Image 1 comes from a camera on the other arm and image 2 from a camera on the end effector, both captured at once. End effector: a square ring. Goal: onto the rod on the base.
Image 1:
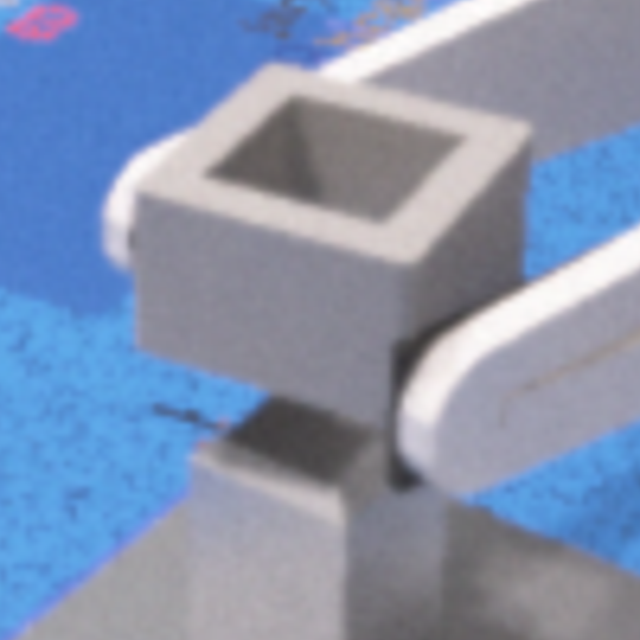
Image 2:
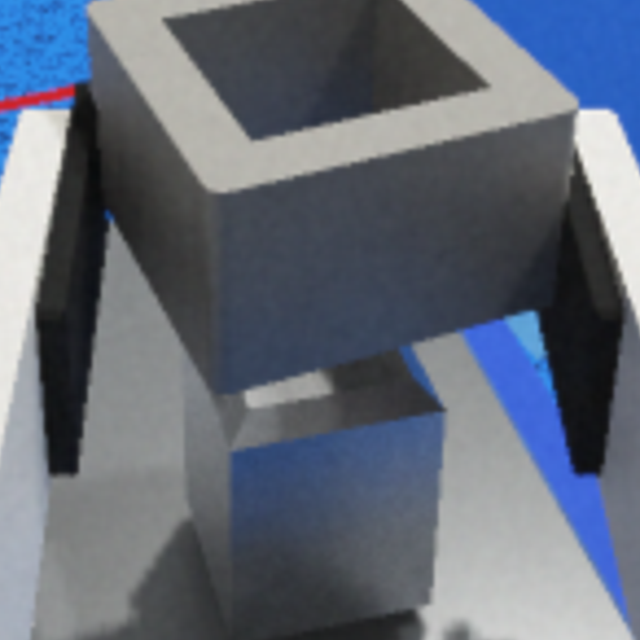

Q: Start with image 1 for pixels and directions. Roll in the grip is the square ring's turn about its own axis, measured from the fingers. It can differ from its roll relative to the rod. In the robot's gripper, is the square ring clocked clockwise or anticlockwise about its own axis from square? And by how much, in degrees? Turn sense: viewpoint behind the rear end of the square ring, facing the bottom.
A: 22° anticlockwise

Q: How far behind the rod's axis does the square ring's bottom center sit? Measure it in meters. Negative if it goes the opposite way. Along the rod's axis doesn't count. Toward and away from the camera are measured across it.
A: 0.002

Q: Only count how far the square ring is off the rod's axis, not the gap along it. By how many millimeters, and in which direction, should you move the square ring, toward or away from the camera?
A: 2 mm toward the camera

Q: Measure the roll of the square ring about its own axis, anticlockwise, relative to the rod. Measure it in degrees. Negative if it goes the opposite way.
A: 8
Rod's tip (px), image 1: (319, 428)
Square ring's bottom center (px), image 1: (333, 318)
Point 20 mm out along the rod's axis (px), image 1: (321, 241)
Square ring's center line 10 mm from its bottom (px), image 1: (335, 223)
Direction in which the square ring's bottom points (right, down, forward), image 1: [0.01, 0.91, 0.41]
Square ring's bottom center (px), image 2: (316, 243)
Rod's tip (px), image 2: (308, 338)
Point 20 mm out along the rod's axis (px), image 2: (312, 129)
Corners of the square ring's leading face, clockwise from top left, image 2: (92, 187), (396, 118), (563, 305), (213, 403)
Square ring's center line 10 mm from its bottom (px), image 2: (318, 133)
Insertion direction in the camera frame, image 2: [0.00, 0.87, 0.49]
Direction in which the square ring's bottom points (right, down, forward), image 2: [0.00, 0.87, 0.49]
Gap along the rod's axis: 0.011 m
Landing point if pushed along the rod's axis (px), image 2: (313, 354)
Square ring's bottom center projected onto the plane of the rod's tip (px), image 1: (332, 418)

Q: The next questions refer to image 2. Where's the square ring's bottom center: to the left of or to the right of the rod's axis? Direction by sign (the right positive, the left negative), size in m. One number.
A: 0.000
